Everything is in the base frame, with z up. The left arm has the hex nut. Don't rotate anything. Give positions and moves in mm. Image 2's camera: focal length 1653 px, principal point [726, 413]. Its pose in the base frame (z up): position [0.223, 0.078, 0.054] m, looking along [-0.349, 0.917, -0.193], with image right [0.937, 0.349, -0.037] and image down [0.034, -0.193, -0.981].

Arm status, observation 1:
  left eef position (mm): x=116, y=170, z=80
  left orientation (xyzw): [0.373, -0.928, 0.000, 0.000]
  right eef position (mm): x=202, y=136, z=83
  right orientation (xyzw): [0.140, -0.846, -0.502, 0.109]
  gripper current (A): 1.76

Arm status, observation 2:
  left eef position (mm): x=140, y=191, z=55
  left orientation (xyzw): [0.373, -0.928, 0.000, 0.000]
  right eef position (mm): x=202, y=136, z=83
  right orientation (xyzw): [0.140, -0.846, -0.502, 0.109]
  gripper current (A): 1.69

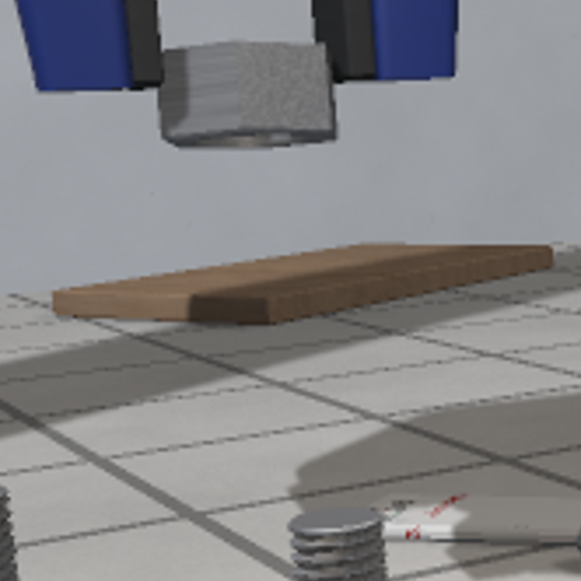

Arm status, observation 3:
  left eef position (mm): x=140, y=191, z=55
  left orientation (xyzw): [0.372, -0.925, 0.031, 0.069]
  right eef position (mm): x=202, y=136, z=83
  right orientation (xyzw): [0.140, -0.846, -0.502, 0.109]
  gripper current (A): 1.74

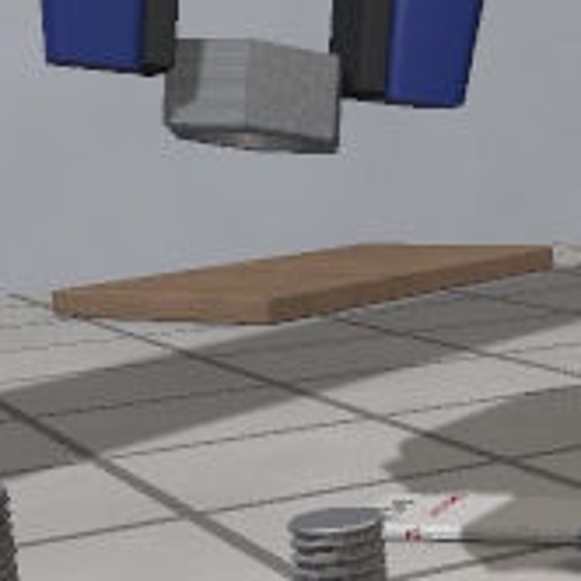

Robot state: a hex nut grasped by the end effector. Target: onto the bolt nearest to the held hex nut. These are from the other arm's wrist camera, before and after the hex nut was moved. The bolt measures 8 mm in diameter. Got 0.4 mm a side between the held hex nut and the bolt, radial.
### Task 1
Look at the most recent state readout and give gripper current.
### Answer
1.74 A

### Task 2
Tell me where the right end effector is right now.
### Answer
x=202, y=136, z=83
